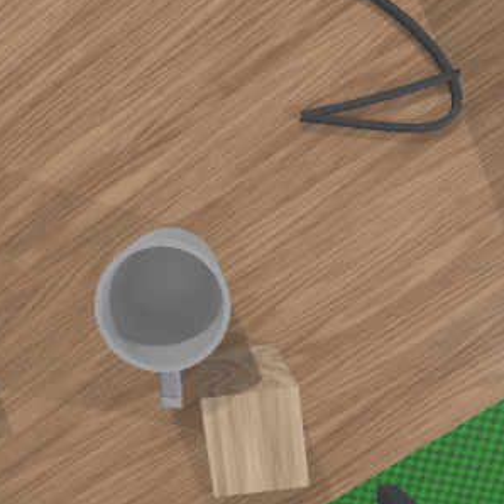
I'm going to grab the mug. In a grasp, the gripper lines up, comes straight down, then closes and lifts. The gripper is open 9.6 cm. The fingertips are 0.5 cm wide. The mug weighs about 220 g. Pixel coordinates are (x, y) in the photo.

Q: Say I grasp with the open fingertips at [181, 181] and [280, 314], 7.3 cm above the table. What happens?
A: The fingers miss it, and close on air.
